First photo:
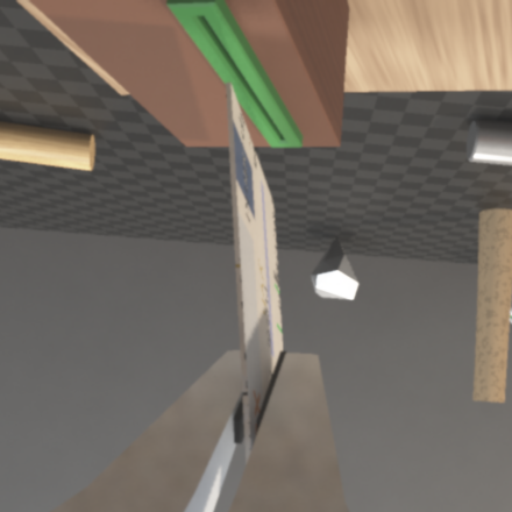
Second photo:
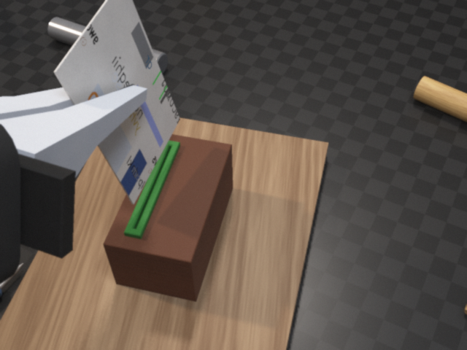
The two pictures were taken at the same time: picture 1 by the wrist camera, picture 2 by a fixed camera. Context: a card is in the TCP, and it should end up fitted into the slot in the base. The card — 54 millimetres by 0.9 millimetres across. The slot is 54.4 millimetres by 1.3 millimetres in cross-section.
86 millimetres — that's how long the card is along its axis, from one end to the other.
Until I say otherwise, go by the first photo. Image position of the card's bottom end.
(254, 153)
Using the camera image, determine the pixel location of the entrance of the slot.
(249, 92)
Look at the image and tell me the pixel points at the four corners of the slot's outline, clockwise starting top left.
(197, 21), (204, 21), (284, 140), (279, 140)
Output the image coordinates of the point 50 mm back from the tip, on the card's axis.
(267, 381)
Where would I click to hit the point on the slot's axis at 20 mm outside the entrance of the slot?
(242, 188)
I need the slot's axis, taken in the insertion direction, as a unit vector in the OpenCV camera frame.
[0.07, -1.00, 0.05]
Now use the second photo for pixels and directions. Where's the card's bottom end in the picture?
(157, 160)
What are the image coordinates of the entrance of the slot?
(153, 184)
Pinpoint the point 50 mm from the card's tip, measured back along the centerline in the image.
(122, 88)
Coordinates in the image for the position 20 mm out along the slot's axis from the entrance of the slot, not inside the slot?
(148, 157)
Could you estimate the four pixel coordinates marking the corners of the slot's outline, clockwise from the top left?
(168, 146), (171, 146), (136, 226), (134, 225)
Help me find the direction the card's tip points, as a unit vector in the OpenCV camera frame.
[0.20, 0.59, 0.78]
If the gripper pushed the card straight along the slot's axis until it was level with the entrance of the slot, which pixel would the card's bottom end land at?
(159, 173)
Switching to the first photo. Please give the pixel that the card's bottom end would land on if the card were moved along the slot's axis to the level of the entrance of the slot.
(257, 108)
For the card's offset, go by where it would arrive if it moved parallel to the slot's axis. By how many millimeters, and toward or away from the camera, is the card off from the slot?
7.4 mm away from the camera.
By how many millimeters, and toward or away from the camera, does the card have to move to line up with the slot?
7.4 mm toward the camera.
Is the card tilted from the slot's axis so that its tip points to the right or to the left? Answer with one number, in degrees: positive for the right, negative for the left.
-7
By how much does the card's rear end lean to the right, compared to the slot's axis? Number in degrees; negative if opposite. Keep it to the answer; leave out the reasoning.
7
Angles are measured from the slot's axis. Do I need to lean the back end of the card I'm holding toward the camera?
No.
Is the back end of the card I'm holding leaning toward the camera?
Yes.
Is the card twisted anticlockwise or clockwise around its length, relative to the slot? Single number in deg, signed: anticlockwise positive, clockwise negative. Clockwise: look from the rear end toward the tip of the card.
-8
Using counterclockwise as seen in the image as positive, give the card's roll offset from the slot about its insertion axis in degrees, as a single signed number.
-8
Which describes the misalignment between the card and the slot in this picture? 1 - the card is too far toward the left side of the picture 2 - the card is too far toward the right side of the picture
2
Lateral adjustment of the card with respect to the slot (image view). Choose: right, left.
Left
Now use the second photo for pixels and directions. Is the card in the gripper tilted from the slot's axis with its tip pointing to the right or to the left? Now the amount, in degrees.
right, 11°
